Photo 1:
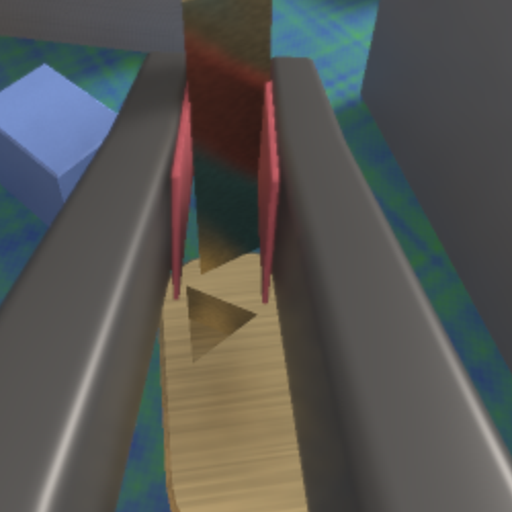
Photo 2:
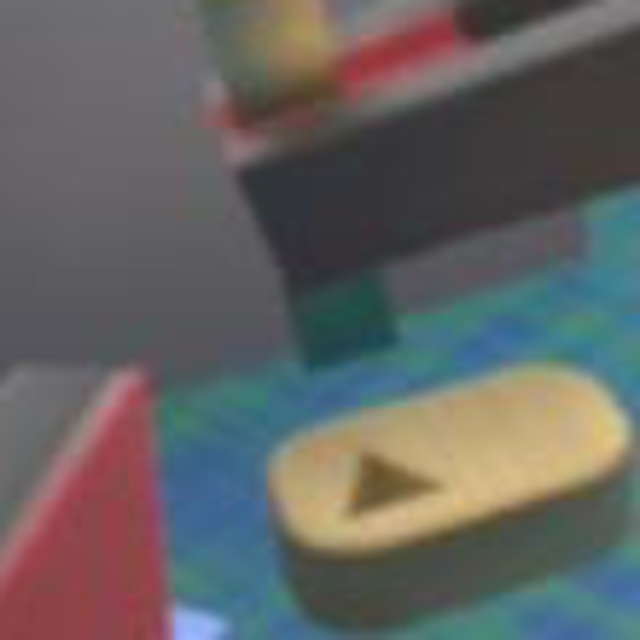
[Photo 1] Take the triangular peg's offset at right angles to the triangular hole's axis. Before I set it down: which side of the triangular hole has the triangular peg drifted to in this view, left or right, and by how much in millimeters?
Right, 2 millimeters
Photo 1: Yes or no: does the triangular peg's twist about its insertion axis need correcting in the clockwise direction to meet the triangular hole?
No
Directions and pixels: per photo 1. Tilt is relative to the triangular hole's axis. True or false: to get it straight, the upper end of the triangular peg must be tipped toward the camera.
True
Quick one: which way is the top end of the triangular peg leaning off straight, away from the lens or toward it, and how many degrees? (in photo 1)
Away from the lens, 6°
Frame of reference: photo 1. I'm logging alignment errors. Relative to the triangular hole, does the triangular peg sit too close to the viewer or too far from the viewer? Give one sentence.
It sits too far from the viewer.
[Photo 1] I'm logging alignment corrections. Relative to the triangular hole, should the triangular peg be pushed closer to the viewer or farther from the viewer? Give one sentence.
It should be pushed closer to the viewer.
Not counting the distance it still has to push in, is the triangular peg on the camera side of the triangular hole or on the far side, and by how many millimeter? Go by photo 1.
On the far side, 3 mm.
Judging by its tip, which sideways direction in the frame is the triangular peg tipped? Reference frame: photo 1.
Right
